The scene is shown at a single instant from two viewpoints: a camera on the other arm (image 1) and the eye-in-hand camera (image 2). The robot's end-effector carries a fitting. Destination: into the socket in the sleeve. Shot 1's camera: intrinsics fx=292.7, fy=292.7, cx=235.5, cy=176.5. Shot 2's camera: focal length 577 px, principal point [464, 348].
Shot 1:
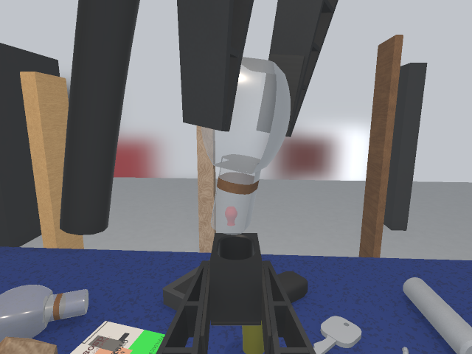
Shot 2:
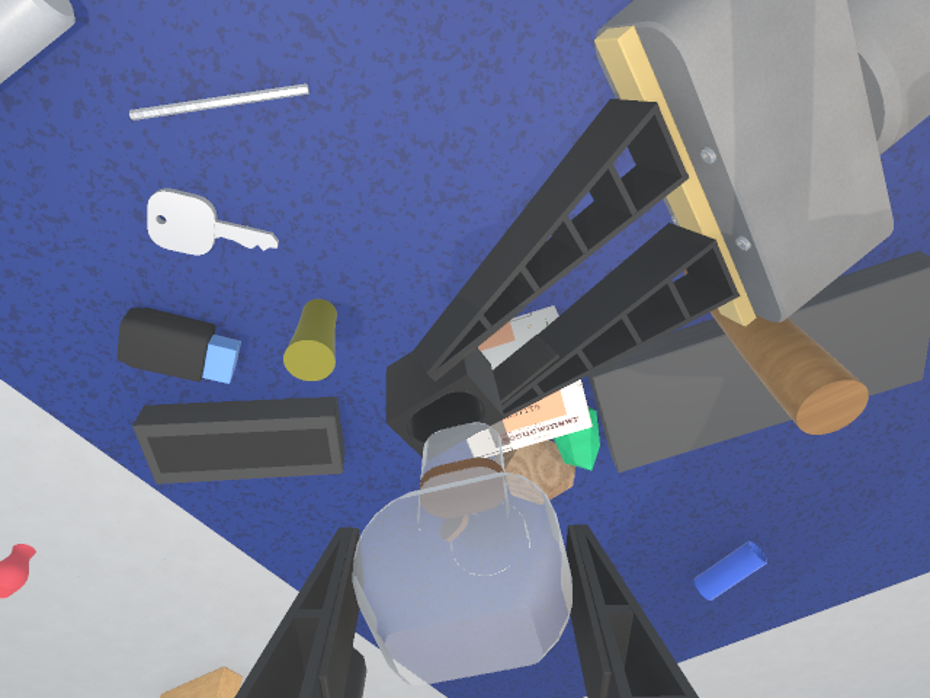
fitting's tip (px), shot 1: [230, 224]
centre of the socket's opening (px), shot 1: [236, 246]
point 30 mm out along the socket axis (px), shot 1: [236, 183]
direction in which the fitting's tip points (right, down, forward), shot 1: [-0.18, 0.96, 0.21]
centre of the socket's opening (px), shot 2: [445, 420]
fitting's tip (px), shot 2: [462, 445]
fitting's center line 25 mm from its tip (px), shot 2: [463, 501]
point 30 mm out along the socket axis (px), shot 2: [454, 492]
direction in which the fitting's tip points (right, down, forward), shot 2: [-0.01, -0.43, 0.90]
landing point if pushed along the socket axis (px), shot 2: [458, 419]
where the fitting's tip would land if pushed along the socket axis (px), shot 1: [230, 249]
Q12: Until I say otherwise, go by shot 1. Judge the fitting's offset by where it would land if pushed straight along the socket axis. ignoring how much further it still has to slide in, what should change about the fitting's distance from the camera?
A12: make it farther
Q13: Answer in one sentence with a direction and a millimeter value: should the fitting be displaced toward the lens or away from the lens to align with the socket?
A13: It should be displaced 3.3 mm away from the lens.
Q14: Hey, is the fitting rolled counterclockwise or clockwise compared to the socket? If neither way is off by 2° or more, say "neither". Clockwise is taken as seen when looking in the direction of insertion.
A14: clockwise
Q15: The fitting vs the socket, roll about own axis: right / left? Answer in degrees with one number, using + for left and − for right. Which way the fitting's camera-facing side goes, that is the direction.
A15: 19
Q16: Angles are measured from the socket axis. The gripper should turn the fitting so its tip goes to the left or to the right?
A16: So the tip goes to the right.
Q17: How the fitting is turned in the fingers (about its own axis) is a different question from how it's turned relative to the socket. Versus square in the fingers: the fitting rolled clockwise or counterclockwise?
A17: counterclockwise
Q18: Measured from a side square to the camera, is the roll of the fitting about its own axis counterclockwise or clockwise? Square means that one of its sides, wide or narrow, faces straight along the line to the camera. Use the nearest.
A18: clockwise
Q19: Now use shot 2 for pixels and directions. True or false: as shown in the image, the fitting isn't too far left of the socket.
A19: True
